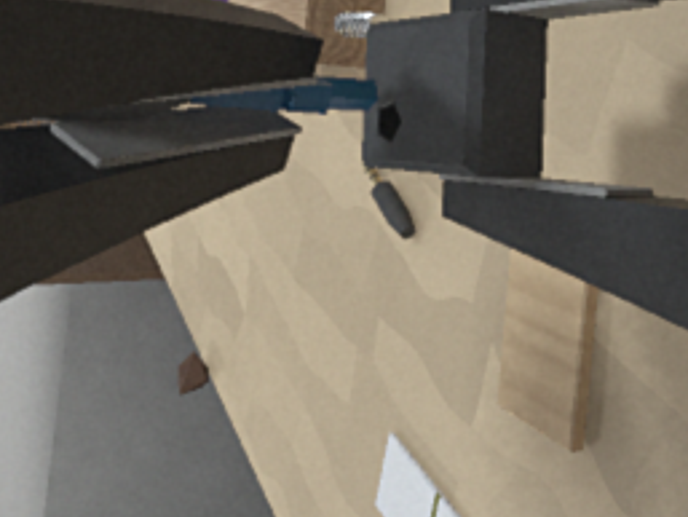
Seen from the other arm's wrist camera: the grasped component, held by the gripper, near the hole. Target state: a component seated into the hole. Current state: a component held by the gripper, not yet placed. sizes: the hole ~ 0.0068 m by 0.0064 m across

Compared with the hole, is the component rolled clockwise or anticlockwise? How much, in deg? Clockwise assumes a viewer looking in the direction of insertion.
Hard to tell from this view: probably between 36 deg clockwise and 4 deg clockwise. A closer look or another angle would help.
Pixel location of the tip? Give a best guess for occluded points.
[369, 93]
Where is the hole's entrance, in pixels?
[388, 121]
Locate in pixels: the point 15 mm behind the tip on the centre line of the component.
[292, 89]
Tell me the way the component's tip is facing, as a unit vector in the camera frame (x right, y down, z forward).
[0.80, 0.04, 0.60]
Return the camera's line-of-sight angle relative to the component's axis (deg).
56 deg
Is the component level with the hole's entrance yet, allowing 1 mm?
no
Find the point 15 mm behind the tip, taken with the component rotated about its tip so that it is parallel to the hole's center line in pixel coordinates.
[293, 87]
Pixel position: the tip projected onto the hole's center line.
[372, 120]
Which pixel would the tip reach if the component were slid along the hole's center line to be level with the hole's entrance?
[385, 95]
